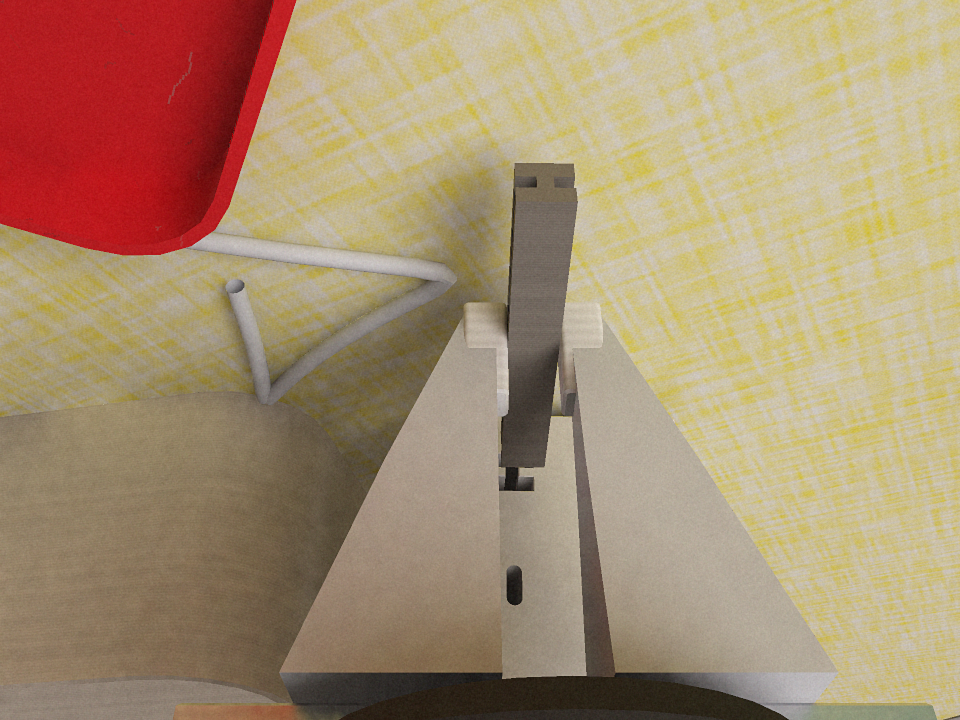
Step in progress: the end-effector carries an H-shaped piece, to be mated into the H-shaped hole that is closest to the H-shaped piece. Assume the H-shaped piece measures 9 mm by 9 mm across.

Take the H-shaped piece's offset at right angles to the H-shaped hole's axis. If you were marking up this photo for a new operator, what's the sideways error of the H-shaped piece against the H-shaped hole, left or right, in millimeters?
Right, 1.5 mm

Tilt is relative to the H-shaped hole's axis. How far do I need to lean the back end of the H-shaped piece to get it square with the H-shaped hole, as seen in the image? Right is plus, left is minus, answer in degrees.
2°

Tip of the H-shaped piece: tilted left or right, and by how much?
Right by 2°

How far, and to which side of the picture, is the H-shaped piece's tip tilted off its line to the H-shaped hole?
2° to the right

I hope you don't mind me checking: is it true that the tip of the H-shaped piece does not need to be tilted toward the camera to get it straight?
Yes
